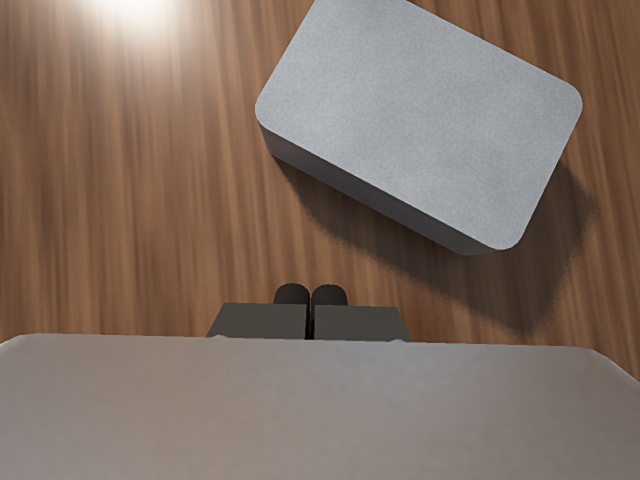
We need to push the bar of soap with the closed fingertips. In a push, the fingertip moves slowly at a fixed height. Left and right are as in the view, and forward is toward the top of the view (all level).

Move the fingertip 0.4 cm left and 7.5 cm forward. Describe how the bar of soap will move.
It slides, and turns clockwise by about 35° (seen from above).

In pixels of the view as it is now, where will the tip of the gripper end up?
(299, 74)

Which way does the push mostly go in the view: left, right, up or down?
up
